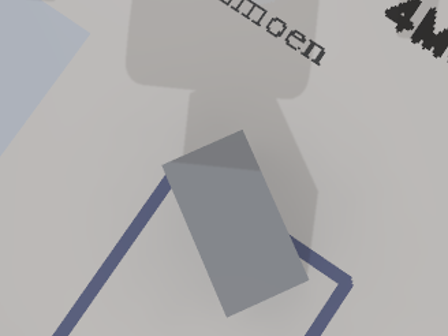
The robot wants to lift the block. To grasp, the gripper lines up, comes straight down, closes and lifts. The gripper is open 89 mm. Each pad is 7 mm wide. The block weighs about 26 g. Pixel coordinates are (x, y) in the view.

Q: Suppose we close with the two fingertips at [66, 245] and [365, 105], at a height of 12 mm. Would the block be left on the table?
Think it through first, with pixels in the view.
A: Way in: clear.
The fingers overlap it by 22 mm from their tips.
Width at the pads: 21 mm
Once gripped, the pads press on it head-on.
Weight: about 26 g
Center of mass: [239, 224], 15 mm horizontally from the middle of where it's gripped
The pads can hold that.
Answer: No
